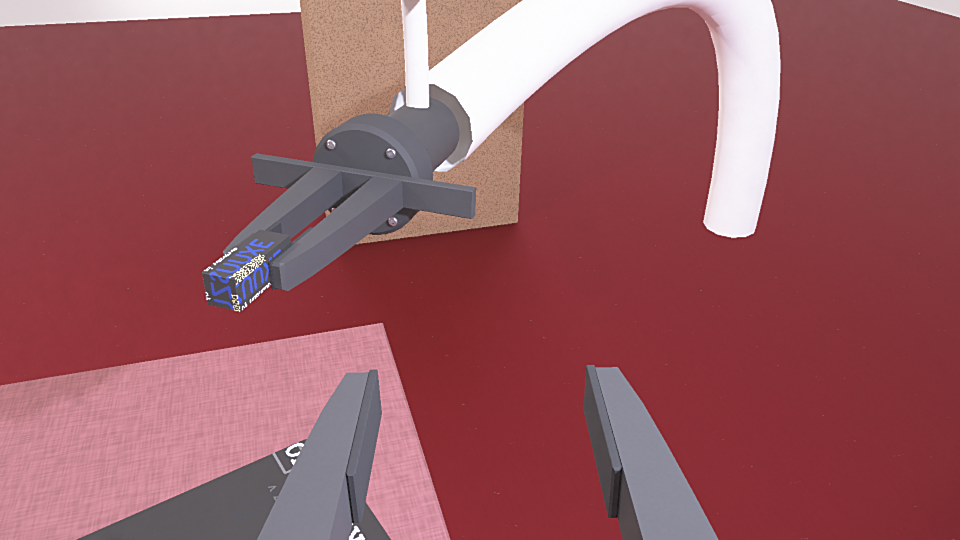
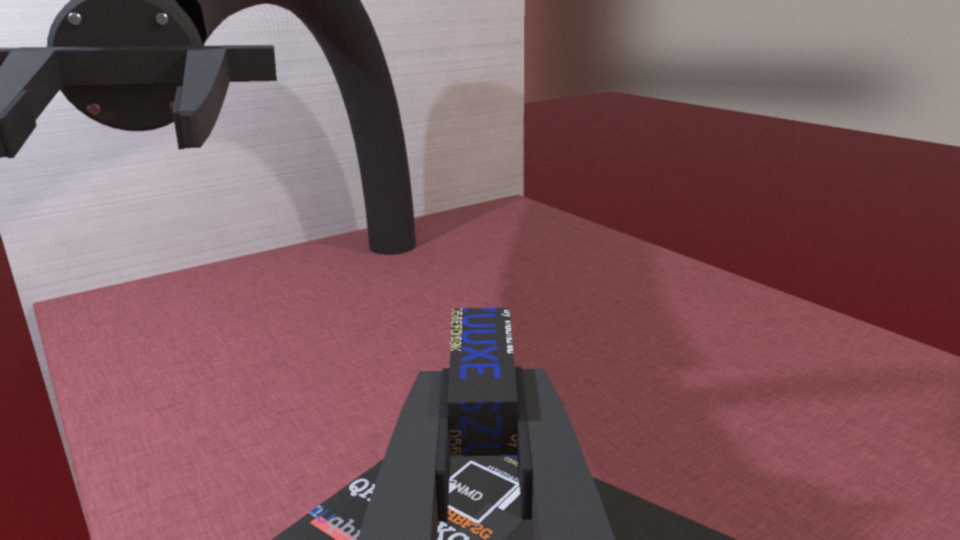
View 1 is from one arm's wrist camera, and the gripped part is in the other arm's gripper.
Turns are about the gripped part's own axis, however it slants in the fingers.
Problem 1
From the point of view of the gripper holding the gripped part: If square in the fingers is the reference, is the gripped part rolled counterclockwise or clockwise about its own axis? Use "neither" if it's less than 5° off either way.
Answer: neither
